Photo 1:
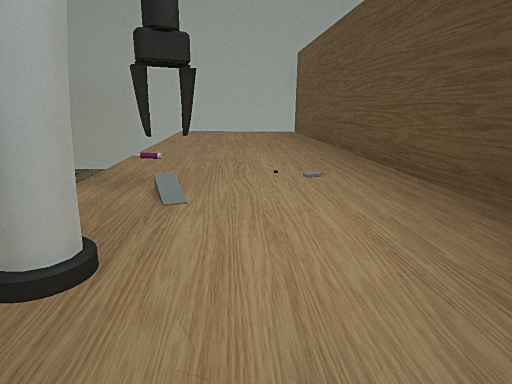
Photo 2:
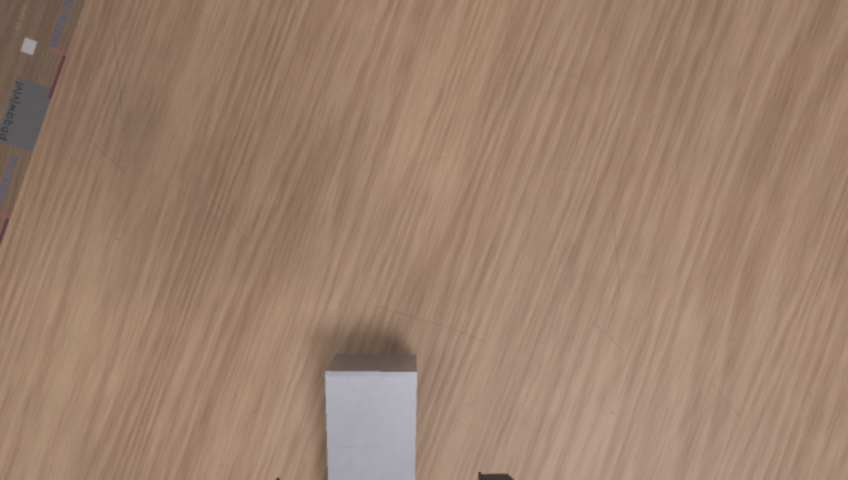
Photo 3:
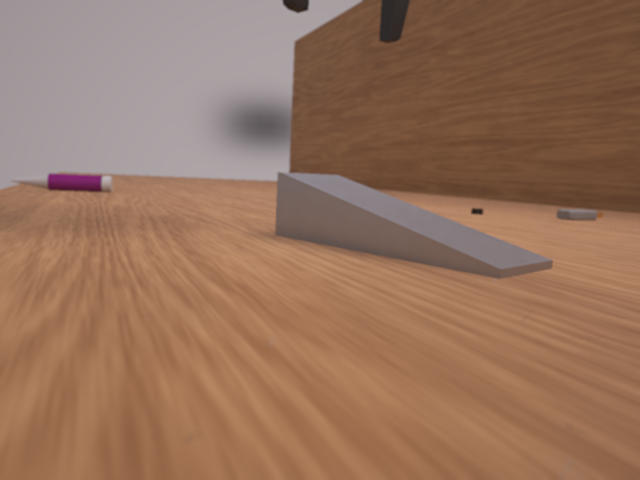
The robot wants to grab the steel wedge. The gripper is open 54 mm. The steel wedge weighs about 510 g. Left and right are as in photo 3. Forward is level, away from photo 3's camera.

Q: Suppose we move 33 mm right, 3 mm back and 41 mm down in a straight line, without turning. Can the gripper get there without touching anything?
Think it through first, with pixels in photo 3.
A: Path of the gripper's tip: (347, 27) to (415, 122)
Height above the table: 95 mm to 54 mm
Nothing is in the way.
Answer: Yes.
